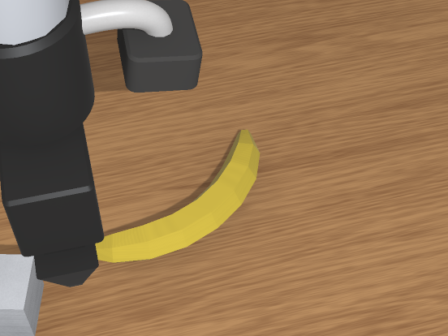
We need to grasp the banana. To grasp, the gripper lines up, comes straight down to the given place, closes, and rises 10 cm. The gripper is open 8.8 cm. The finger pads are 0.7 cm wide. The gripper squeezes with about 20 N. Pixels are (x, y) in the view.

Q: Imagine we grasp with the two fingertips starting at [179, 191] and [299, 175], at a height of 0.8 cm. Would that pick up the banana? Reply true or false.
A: true
